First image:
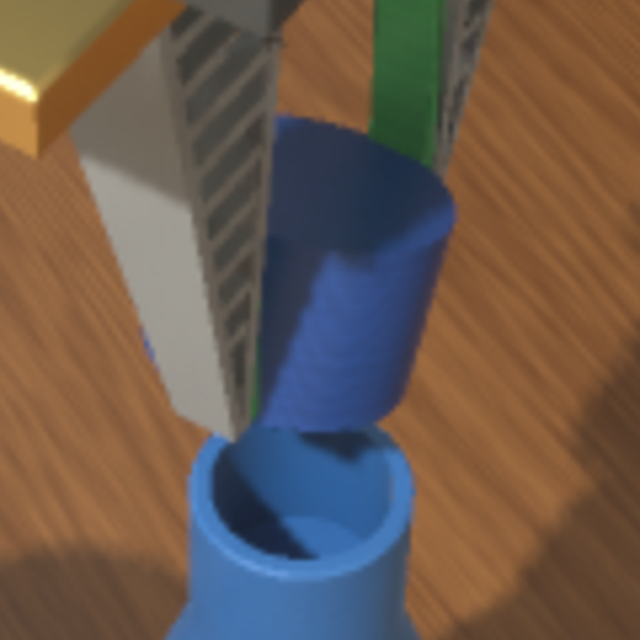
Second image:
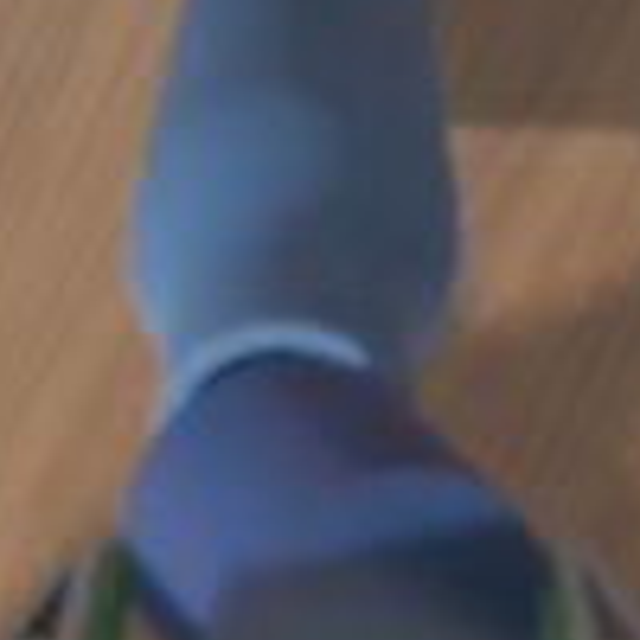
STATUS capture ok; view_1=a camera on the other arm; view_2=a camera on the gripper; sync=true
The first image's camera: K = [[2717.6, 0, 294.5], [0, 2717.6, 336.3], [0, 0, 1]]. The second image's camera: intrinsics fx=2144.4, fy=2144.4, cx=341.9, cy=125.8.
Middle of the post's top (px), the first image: [302, 484]
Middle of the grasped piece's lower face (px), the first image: [275, 357]
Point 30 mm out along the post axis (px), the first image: [310, 275]
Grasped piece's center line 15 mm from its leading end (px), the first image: [311, 215]
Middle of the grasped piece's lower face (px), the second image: [278, 512]
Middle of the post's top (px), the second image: [283, 447]
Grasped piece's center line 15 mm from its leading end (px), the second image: [357, 616]
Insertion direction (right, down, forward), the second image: [0.00, -0.32, 0.95]
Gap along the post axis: 16.7 mm
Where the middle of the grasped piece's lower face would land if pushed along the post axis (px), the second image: [283, 409]
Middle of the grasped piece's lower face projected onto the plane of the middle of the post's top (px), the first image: [272, 469]
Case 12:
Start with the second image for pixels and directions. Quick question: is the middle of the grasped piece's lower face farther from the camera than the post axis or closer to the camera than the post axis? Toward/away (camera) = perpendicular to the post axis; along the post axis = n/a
Closer
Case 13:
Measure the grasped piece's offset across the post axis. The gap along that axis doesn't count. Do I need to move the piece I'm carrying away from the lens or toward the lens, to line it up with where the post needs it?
I need to move it away from the lens.
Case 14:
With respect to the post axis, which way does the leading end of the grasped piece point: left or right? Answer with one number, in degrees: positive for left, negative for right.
21.8
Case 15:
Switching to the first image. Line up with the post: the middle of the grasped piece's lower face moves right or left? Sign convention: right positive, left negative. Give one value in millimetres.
2.9
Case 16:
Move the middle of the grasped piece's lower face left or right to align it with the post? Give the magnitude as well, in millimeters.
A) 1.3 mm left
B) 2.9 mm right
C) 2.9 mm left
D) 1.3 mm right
B
